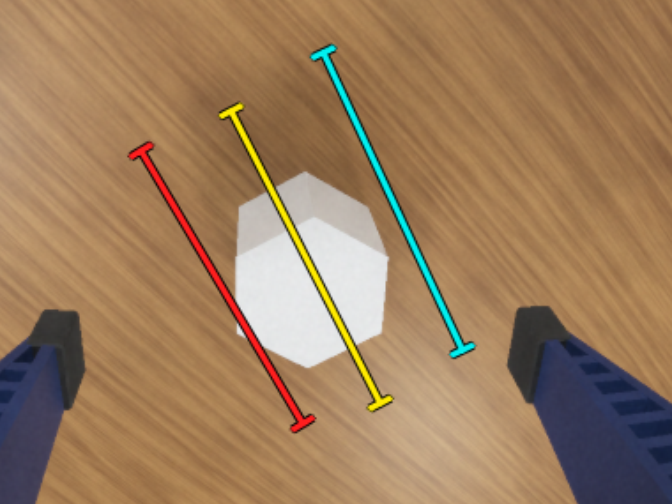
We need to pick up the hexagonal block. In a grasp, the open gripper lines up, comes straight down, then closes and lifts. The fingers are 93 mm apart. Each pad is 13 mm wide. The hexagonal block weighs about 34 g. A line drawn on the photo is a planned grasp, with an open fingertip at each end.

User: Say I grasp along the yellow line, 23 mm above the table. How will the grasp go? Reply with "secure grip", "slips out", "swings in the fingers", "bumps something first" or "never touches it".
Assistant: secure grip
